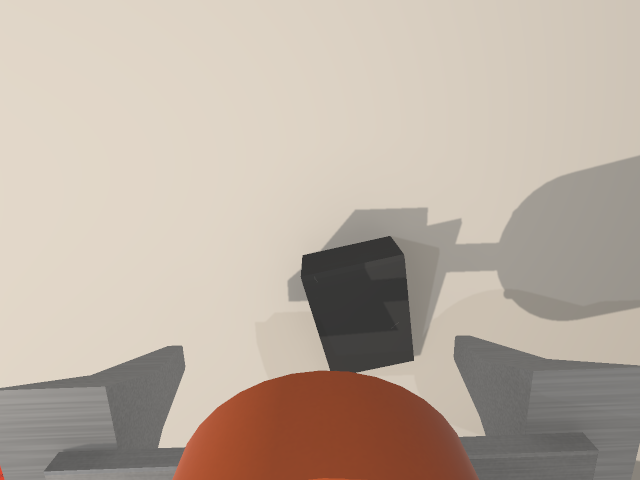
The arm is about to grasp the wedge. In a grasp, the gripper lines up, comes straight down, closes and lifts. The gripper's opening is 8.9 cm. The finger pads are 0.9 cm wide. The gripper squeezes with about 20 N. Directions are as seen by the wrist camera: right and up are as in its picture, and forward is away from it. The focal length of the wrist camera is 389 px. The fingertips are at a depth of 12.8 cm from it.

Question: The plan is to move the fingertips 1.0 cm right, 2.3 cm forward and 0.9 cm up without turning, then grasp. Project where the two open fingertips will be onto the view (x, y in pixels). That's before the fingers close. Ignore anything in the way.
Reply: (230, 315) and (458, 308)

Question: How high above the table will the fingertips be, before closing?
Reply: 0.8 cm

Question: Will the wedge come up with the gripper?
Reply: Yes.

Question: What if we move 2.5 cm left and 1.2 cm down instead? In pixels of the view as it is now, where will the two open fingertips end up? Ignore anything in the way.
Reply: (107, 393) and (378, 383)

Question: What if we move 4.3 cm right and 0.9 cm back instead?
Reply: (316, 364) and (605, 354)

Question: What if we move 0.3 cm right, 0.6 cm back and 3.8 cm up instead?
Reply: (188, 240) and (471, 231)

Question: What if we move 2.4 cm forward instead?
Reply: (205, 338) and (433, 330)

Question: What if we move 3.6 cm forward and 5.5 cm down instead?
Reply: (213, 461) and (425, 453)
